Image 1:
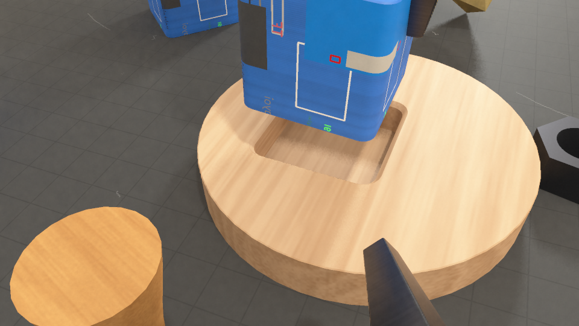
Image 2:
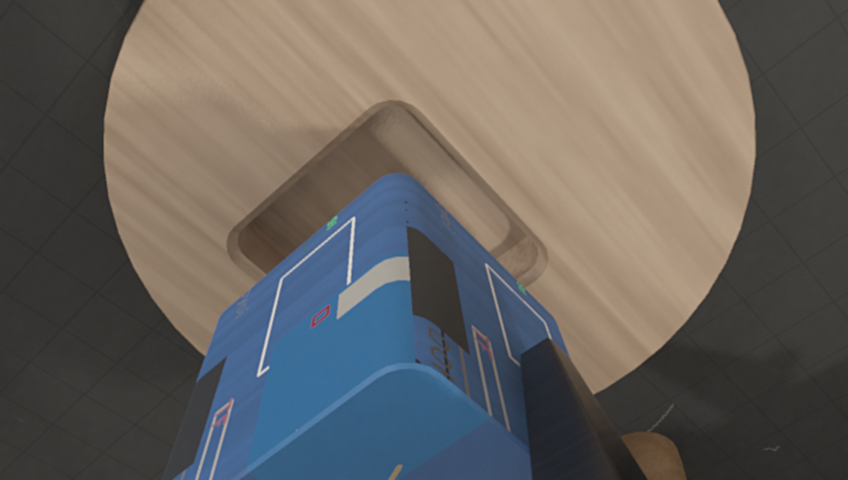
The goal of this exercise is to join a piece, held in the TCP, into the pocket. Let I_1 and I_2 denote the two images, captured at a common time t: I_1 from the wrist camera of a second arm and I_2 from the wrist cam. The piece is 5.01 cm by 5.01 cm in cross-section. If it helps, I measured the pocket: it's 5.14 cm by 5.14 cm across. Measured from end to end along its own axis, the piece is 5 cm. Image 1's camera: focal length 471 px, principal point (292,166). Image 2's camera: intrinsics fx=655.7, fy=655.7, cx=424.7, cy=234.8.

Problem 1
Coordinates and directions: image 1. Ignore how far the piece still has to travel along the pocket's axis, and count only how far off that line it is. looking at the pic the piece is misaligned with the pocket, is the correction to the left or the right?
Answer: to the right

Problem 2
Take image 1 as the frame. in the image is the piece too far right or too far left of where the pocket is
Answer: too far left

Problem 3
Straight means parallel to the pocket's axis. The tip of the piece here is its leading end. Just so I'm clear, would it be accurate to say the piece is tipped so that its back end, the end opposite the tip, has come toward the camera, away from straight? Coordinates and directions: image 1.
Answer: Yes

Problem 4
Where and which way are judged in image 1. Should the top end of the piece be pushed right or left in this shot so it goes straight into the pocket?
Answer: Left.

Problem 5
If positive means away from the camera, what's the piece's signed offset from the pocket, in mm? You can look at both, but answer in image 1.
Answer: -2.5 mm
